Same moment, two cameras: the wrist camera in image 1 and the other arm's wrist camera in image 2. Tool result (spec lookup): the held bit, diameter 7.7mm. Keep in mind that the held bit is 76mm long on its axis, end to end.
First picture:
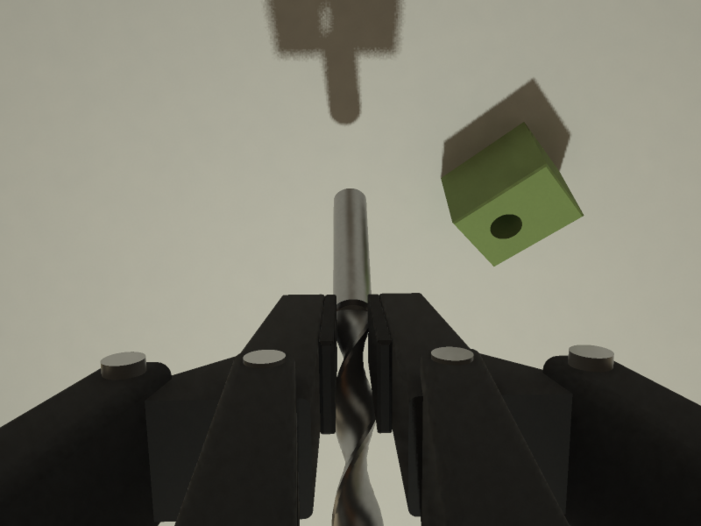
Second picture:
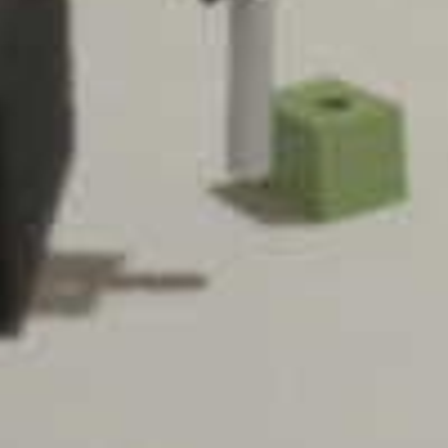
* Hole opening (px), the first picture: [506, 226]
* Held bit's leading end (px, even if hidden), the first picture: [349, 198]
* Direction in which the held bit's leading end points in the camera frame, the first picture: [-0.02, -0.73, 0.68]
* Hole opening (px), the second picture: [332, 104]
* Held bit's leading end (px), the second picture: [248, 173]
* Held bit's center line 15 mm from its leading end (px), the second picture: [249, 92]
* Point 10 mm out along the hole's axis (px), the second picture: [330, 55]
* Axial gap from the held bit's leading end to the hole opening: 0.4 mm
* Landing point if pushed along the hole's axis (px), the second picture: [248, 175]
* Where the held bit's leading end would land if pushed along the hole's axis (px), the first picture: [349, 197]

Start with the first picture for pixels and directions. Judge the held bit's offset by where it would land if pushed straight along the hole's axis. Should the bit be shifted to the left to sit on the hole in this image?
No

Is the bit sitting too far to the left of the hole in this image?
Yes

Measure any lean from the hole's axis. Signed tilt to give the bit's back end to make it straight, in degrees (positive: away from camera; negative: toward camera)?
-5°

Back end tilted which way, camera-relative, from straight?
Away from the camera.

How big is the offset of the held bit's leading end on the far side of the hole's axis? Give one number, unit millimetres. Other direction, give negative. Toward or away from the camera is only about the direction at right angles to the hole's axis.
-19.3

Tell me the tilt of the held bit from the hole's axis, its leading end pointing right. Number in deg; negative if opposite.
2

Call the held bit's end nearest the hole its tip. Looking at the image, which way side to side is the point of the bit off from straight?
Right

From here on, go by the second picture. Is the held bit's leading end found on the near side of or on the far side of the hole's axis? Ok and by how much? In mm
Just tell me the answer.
36.7 mm to the near side

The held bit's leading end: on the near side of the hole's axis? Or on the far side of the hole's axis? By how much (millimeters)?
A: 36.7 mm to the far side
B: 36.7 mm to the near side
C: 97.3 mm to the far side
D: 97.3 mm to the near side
B
